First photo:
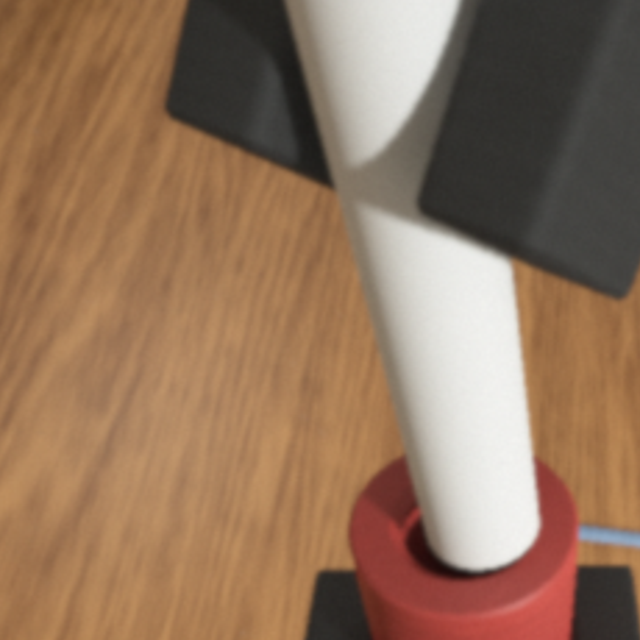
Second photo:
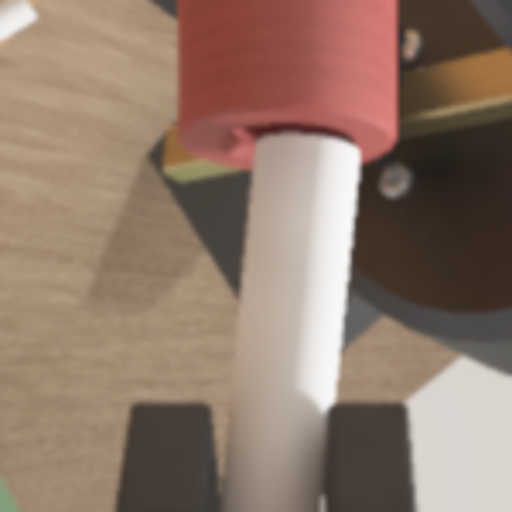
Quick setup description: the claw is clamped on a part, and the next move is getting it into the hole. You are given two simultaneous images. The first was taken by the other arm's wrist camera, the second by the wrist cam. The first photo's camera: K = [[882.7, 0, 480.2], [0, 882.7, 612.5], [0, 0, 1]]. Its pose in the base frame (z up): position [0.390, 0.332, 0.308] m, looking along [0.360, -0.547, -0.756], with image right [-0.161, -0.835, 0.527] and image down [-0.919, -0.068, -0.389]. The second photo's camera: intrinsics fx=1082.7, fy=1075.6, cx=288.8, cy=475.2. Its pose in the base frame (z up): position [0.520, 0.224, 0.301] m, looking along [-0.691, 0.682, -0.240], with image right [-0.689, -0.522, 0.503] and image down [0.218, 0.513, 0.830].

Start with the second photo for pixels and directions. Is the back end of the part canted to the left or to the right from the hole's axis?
left
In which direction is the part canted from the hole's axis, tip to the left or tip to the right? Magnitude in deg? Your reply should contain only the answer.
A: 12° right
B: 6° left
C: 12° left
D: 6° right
D
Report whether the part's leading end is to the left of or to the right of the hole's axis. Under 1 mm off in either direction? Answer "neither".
right
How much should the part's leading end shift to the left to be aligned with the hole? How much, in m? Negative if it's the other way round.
0.0023
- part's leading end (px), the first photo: [482, 525]
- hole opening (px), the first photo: [463, 520]
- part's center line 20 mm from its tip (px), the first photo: [452, 363]
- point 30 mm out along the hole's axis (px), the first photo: [442, 260]
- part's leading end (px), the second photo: [307, 150]
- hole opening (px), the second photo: [286, 143]
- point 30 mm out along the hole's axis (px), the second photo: [286, 418]
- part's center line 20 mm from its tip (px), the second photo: [288, 332]
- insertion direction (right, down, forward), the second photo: [0.00, -1.00, -0.02]
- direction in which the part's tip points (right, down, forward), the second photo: [0.10, -0.99, -0.03]
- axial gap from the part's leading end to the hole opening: 0.0007 m
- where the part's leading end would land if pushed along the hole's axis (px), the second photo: [307, 143]
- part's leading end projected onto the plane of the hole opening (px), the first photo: [482, 529]
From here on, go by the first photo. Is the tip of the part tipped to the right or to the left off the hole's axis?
right
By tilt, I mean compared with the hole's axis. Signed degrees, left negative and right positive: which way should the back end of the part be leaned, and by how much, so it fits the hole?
+5°
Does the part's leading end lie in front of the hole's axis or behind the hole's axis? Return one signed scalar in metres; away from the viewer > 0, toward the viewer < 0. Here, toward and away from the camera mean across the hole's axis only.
-0.0013
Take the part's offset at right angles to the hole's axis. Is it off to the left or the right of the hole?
right
